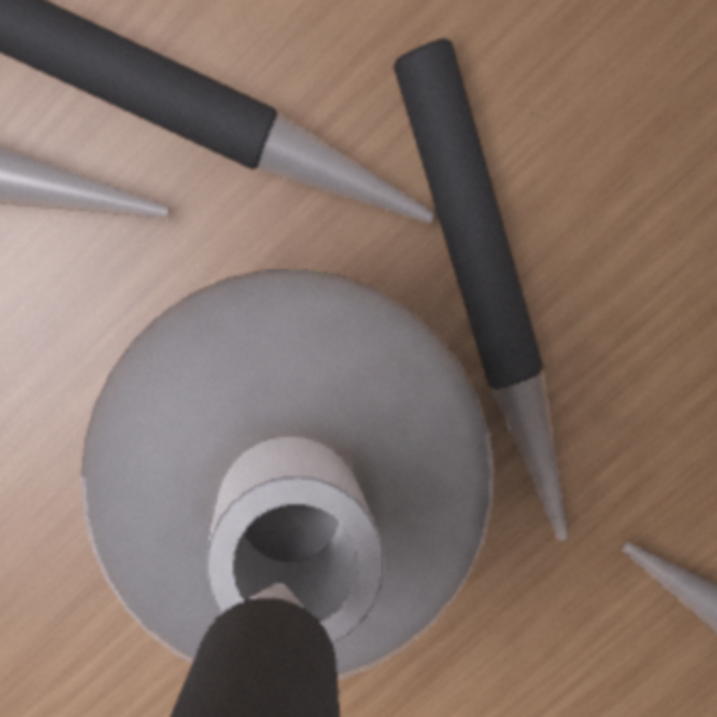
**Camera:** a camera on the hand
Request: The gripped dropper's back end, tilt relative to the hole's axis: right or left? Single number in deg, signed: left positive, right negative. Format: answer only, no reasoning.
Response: 2
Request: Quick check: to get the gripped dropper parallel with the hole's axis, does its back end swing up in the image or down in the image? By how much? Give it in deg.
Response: 4 degrees down
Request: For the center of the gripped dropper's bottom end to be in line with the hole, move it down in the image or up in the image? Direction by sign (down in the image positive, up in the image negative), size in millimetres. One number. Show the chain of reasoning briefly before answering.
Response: Tip at (278, 592), hole at (295, 566)
Gap along the axis ≈ 1.5 mm
Pushed straight in, it lands at (278, 590)
Its miss has a component of 23.2 px down in the image
Scale that way ≈ 8.22 px/mm
Offset = 23.2 / 8.22 = 2.8 mm
=> -2.8
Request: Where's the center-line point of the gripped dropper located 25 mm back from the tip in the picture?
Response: (271, 635)
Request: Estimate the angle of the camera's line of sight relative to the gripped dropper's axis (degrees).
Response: 10
